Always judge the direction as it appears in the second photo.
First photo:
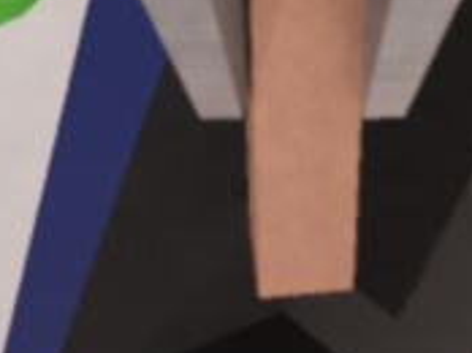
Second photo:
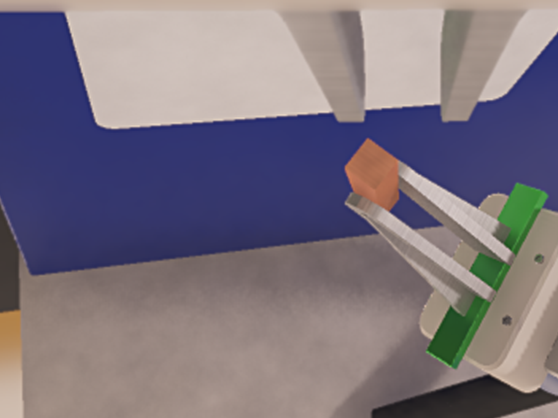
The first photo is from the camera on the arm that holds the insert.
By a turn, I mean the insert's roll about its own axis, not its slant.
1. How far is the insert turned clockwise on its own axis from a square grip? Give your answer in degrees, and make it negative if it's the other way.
7

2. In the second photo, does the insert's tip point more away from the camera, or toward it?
toward
